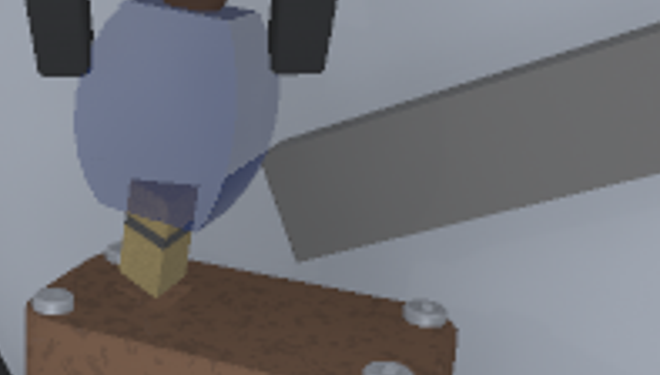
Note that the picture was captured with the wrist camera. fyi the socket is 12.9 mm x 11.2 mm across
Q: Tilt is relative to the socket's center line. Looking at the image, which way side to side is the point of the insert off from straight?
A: Left
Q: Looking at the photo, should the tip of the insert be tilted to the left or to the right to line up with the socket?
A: To the right.
